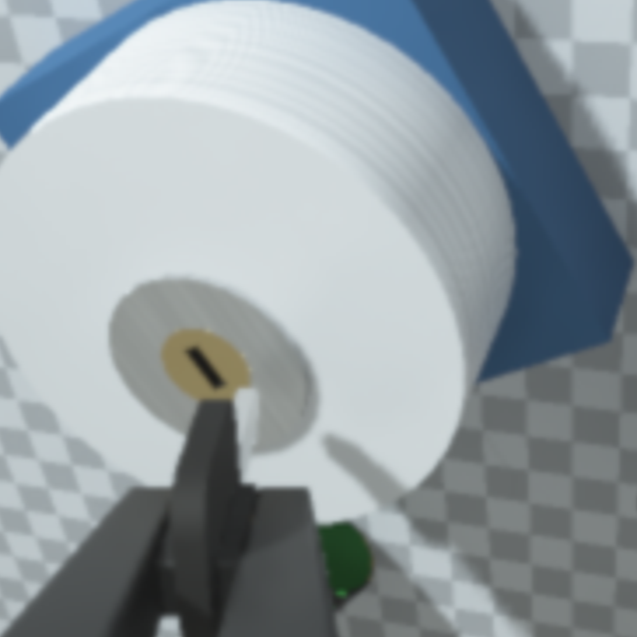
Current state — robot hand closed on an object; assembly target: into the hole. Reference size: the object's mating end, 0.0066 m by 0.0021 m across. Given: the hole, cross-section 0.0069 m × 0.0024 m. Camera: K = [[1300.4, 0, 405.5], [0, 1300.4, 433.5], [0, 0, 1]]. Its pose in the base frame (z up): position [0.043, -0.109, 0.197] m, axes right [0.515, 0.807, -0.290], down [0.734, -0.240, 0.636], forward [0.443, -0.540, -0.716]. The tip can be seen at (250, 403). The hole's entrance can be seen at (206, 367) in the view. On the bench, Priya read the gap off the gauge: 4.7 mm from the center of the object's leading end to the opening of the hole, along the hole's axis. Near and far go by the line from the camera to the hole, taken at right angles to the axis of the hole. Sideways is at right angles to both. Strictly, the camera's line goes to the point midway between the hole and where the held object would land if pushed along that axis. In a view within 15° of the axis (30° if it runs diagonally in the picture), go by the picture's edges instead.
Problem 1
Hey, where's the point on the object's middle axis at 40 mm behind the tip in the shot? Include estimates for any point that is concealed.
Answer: (207, 564)

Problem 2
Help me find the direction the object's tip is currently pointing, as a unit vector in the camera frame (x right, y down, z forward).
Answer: [0.00, -0.42, 0.91]

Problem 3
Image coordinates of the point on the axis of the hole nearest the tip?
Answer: (191, 389)

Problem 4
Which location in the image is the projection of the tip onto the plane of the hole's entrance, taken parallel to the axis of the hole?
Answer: (264, 380)

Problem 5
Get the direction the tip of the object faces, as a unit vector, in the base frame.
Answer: [0.10, -0.39, -0.92]

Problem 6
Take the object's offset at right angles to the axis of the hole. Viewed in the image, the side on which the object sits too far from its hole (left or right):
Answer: Right

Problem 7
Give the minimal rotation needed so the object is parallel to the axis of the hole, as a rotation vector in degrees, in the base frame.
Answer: [23, 6, 0]

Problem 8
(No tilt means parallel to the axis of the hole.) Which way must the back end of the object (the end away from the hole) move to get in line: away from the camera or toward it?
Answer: Away from the camera

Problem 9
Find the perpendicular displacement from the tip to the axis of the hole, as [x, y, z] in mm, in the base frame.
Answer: [-4.6, -6.8, 0.0]

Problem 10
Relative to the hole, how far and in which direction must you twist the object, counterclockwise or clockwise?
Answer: Twist it 29.7° counterclockwise.

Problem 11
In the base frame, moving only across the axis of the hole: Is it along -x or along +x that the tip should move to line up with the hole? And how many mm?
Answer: -x, 4.6 mm

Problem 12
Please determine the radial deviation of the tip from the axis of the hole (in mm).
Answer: 8.2 mm
